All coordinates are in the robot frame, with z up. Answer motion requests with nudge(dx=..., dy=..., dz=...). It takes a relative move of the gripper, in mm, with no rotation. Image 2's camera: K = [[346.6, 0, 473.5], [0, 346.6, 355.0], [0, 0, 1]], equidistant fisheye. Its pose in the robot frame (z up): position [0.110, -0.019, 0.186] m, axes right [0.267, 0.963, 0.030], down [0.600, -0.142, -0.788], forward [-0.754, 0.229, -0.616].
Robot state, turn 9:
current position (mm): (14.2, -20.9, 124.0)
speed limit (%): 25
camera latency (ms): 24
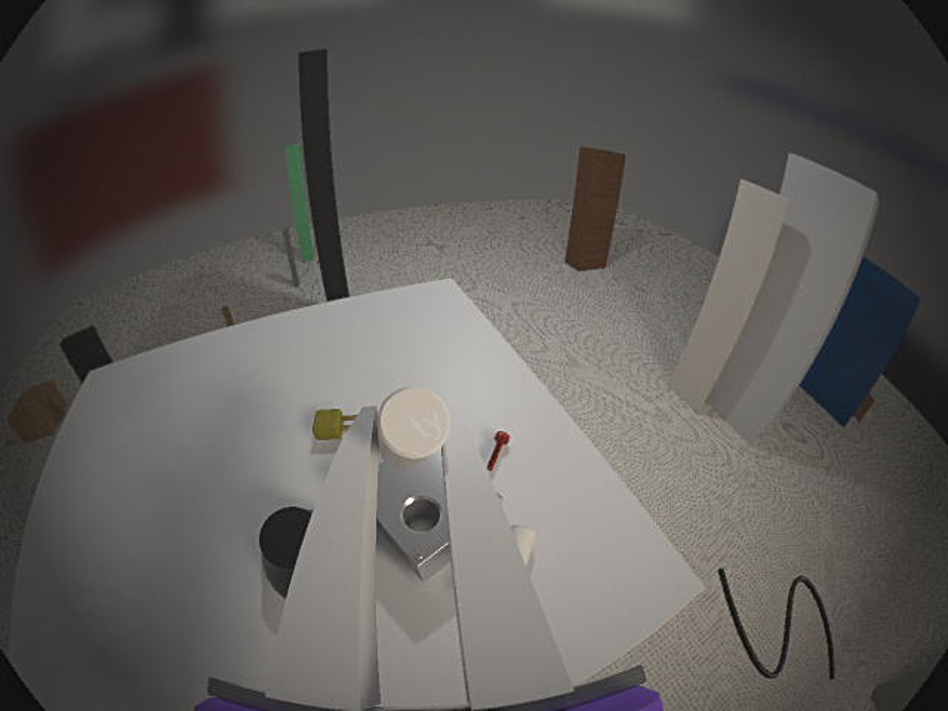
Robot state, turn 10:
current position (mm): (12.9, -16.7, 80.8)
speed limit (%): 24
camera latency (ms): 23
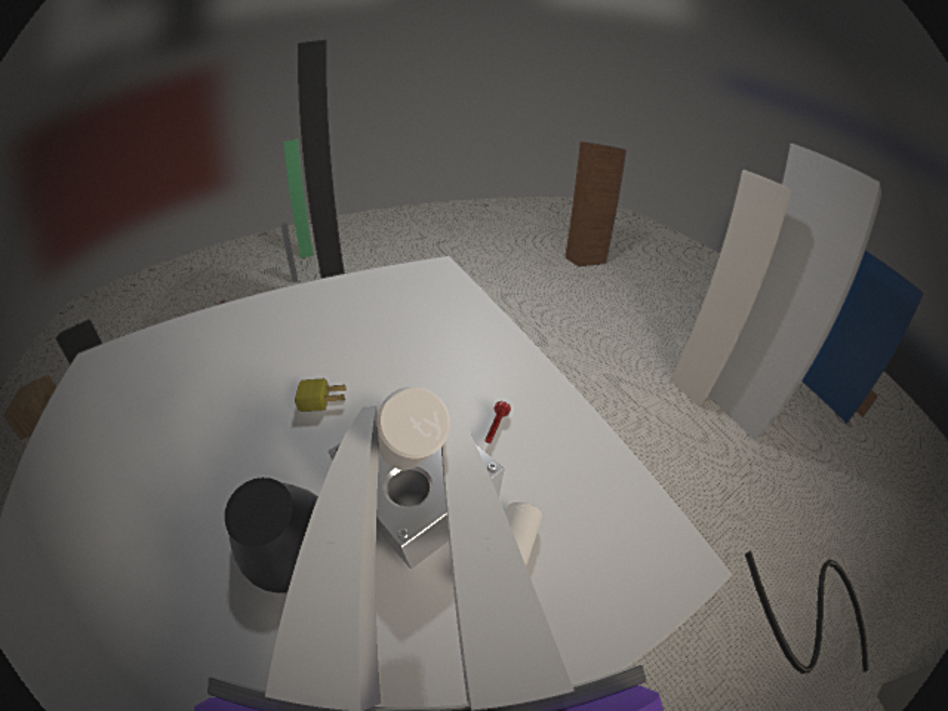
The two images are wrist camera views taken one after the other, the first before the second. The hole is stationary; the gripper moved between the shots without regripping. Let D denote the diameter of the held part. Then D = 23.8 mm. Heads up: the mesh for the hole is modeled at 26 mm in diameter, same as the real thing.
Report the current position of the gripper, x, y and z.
(12.9, -16.7, 80.8)
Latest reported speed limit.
24%
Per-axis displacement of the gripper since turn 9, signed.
(-1.3, 4.2, -43.2)
